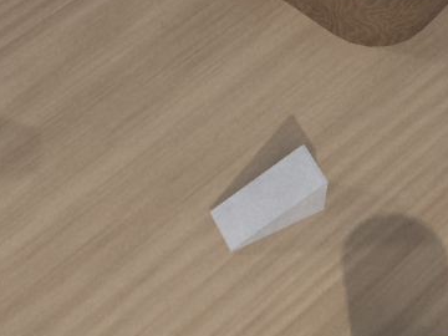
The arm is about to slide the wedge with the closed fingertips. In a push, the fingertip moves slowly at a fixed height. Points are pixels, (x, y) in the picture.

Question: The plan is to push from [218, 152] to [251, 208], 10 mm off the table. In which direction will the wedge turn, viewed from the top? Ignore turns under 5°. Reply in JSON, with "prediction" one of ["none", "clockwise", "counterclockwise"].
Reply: {"prediction": "counterclockwise"}

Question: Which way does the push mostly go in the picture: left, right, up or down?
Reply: down
